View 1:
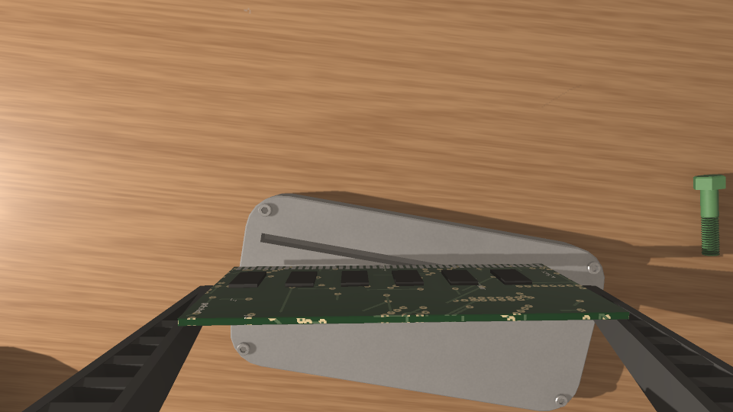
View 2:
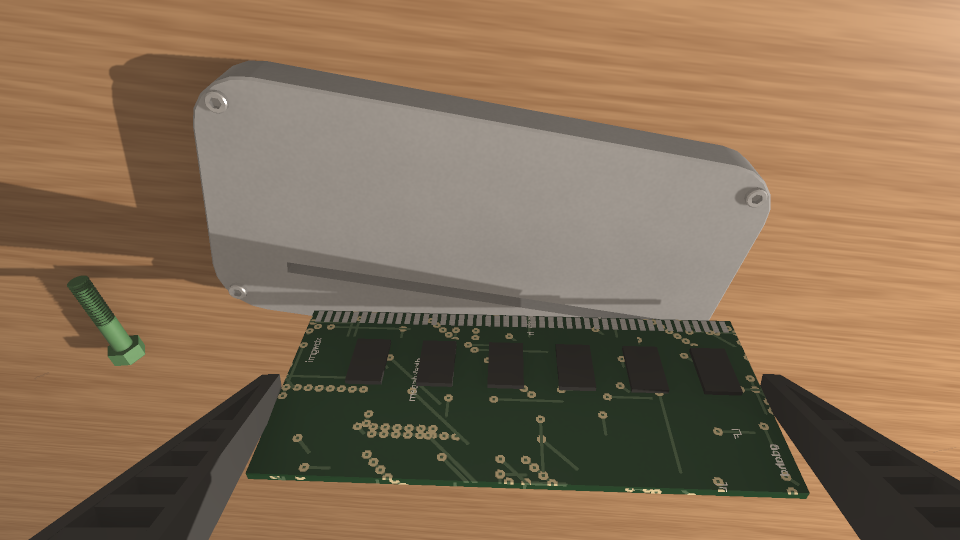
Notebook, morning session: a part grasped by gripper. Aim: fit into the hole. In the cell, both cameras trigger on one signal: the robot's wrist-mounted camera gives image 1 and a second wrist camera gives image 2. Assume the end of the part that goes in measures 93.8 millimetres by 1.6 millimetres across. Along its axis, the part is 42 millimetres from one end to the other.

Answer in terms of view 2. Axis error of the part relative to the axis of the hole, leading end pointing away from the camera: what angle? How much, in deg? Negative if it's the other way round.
0
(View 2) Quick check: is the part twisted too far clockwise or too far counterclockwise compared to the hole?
counterclockwise
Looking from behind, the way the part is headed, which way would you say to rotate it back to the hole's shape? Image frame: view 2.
Clockwise.
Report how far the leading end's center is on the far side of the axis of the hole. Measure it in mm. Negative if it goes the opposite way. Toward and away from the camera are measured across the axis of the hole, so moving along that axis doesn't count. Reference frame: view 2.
0
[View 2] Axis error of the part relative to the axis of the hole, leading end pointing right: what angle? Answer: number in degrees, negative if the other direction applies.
1
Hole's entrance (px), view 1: (408, 263)
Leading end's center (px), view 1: (390, 267)
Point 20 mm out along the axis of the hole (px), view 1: (416, 280)
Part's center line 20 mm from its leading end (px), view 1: (397, 287)
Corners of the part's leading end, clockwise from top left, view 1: (242, 266), (534, 263), (533, 268), (242, 271)
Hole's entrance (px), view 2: (492, 298)
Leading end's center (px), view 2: (519, 317)
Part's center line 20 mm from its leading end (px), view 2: (521, 385)
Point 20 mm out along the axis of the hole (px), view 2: (491, 360)
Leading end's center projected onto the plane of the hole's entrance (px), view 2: (518, 299)
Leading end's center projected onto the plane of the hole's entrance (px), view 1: (388, 262)
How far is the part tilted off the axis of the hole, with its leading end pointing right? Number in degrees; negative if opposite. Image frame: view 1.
-1
